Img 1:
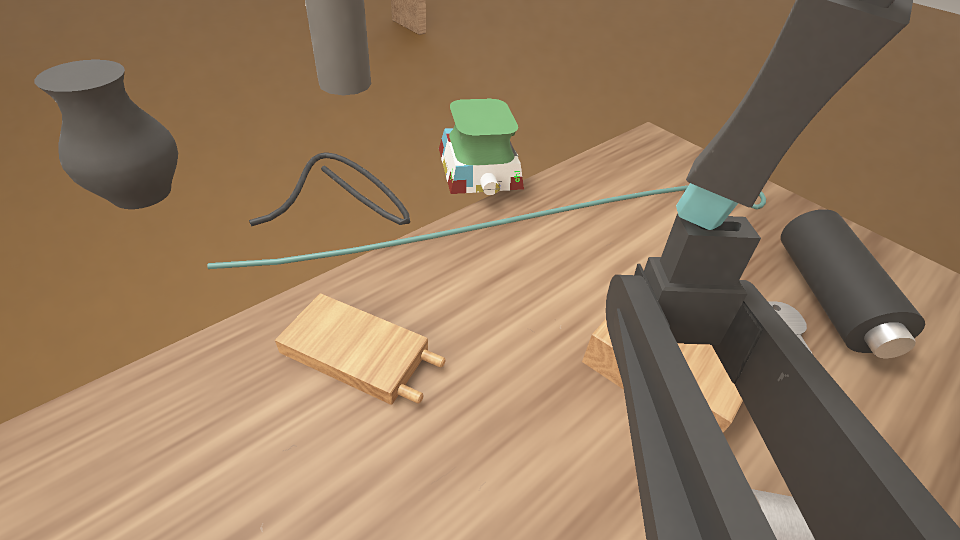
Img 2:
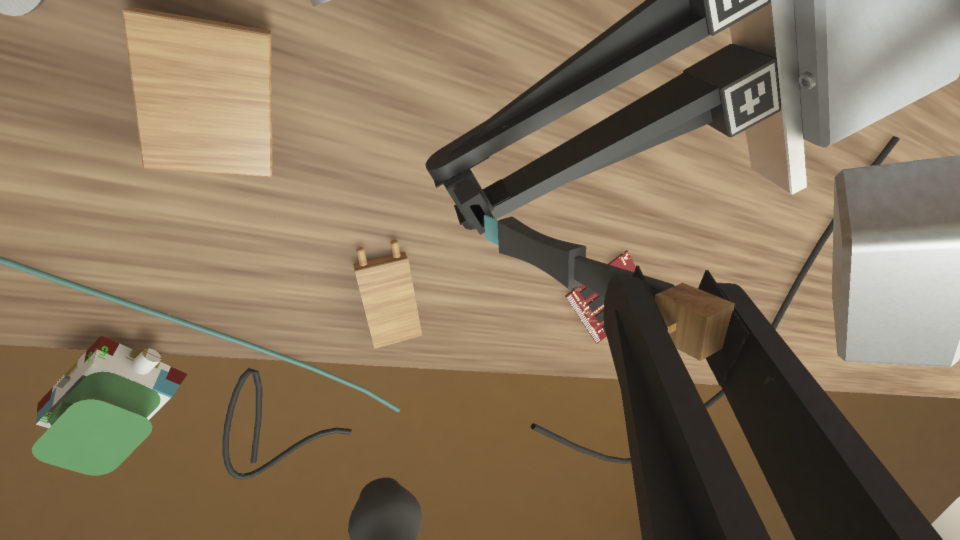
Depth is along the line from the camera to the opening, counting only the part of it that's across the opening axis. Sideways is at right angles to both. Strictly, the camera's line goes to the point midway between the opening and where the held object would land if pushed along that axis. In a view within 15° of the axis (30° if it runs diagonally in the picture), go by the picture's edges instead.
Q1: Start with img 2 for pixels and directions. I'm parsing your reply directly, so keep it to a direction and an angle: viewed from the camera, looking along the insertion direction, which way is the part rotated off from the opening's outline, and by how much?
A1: clockwise 28°
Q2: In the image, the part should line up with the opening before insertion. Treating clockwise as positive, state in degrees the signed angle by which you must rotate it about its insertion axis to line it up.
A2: -28°
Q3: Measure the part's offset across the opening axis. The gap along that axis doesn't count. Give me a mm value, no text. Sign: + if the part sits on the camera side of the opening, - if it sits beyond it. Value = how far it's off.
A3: -3.9
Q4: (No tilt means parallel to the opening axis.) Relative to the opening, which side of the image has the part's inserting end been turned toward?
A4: Left
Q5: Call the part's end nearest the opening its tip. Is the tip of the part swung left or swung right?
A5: It's swung left.
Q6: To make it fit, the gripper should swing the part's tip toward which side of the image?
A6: Right
